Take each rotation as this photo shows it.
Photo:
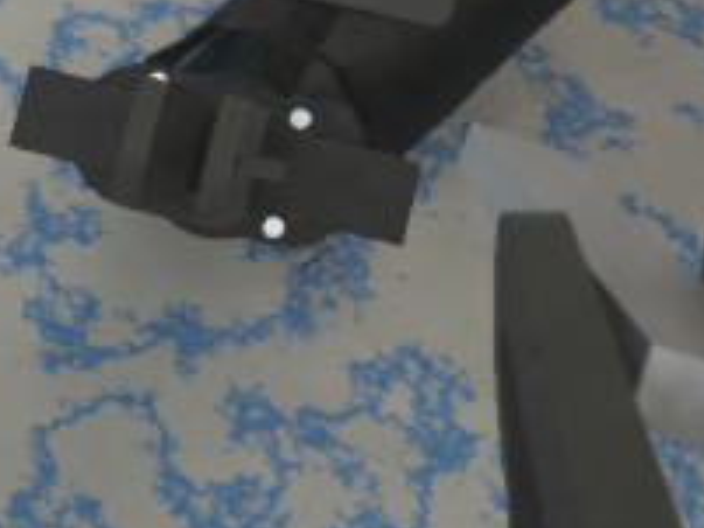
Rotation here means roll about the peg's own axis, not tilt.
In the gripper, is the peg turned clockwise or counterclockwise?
Clockwise

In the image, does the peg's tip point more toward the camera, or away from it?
Away
